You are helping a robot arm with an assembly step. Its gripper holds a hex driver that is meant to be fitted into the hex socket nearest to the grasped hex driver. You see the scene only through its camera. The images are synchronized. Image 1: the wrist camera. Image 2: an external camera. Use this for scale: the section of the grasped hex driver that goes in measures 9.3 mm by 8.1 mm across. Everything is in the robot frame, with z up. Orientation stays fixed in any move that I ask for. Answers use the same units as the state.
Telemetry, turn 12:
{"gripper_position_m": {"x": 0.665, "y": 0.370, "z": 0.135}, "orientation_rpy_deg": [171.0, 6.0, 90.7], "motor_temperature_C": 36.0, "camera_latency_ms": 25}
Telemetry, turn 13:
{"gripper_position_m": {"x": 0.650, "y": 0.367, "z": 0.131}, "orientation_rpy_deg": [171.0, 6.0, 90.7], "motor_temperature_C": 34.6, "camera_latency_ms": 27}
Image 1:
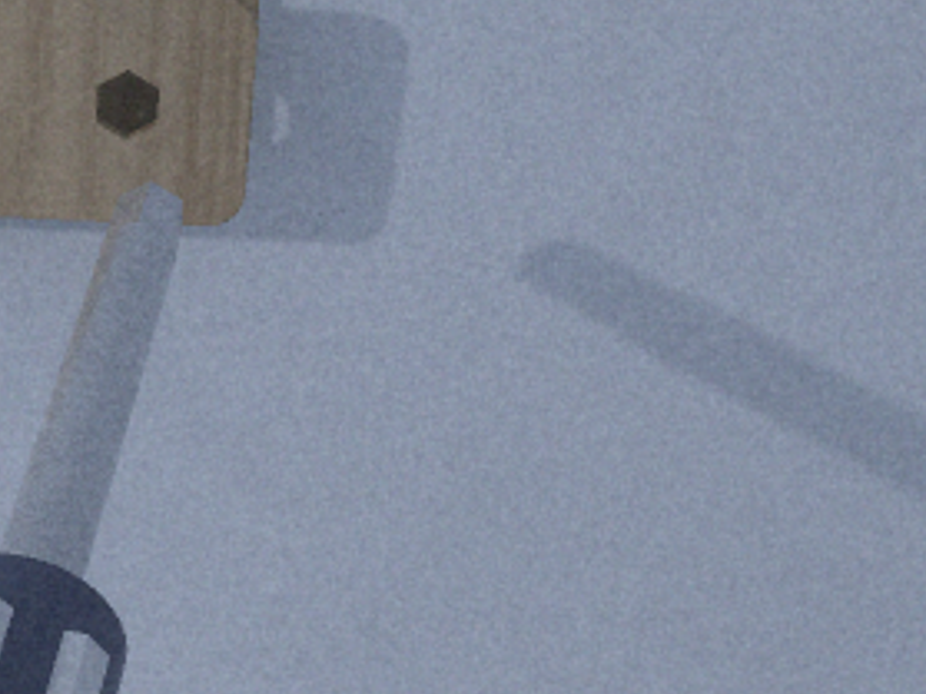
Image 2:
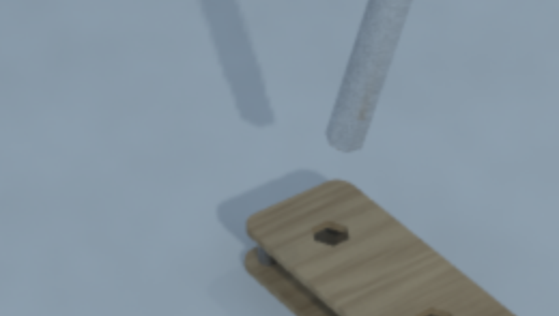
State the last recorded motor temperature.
34.6 C
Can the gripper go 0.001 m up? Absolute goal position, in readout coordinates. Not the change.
{"x": 0.650, "y": 0.367, "z": 0.132}
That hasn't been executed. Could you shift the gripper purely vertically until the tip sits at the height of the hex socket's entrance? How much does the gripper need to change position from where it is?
{"x": 0.000, "y": 0.000, "z": -0.021}
